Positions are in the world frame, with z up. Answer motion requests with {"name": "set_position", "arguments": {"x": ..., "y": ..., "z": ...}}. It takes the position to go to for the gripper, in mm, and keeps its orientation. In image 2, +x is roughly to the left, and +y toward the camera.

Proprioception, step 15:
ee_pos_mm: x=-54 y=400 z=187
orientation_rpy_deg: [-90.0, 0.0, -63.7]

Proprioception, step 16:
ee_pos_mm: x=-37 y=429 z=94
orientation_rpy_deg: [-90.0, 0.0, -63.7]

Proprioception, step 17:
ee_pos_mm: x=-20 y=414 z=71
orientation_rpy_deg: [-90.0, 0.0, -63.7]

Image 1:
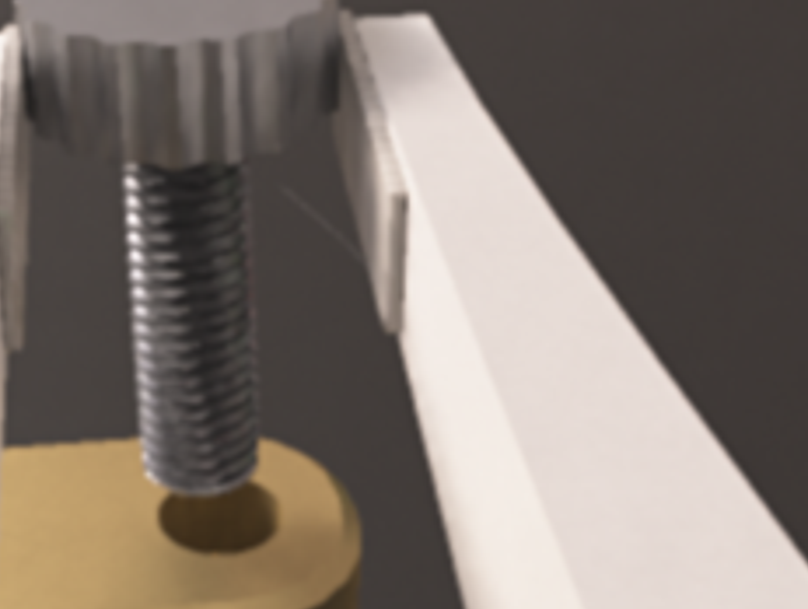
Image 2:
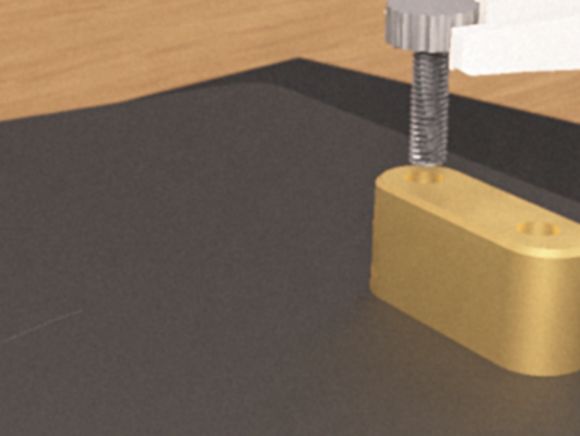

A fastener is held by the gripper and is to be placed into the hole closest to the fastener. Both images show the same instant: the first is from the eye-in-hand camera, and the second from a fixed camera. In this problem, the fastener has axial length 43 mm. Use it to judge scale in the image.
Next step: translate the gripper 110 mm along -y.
{"name": "set_position", "arguments": {"x": -20, "y": 304, "z": 71}}

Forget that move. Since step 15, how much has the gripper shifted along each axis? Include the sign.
x=34 y=14 z=-116
